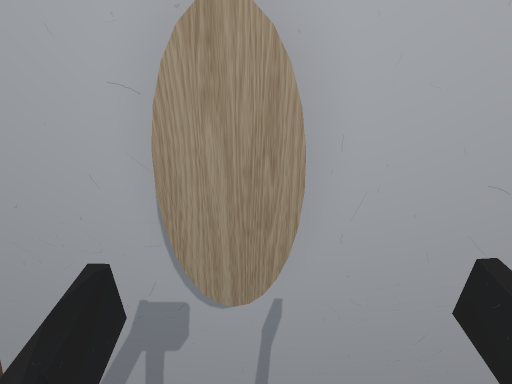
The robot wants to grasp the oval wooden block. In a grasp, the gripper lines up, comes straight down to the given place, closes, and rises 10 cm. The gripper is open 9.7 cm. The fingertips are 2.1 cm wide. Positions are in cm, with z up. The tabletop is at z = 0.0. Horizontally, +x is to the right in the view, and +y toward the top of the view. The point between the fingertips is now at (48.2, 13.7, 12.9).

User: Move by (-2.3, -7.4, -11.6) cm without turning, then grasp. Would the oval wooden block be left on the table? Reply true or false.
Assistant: false

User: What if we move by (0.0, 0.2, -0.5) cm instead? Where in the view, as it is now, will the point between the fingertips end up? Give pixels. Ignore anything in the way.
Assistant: (290, 271)

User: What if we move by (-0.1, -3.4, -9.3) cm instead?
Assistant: (269, 211)

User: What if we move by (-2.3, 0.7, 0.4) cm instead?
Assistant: (206, 281)

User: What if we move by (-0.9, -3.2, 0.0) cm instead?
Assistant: (260, 358)

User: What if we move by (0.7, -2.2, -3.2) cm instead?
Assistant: (296, 268)

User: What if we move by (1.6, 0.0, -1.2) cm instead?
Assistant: (338, 259)

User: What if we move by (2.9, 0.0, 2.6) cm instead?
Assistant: (441, 383)
